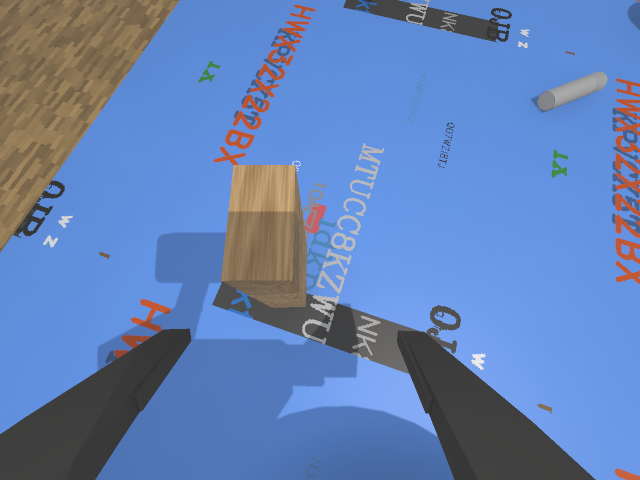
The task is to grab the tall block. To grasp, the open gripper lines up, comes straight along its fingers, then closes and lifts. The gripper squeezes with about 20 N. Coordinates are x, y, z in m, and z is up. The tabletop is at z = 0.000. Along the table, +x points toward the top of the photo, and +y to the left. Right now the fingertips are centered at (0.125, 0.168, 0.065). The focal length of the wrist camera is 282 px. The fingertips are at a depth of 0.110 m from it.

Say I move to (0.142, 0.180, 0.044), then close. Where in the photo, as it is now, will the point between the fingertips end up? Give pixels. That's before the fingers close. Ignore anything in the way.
(274, 295)

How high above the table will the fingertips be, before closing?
0.044 m

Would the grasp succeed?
Yes.

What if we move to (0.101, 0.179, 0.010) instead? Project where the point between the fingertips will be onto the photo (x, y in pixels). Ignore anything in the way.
(283, 381)

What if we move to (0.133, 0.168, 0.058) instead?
(296, 315)
